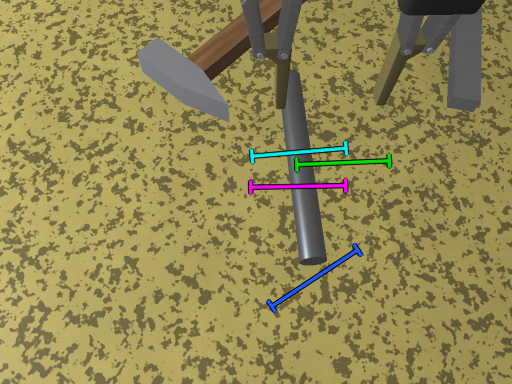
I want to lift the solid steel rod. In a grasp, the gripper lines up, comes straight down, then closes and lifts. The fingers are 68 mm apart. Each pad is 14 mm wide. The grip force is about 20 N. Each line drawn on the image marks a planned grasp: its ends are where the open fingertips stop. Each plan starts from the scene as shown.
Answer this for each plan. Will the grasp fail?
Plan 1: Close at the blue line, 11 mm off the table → Yes
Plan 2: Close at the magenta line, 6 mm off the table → No
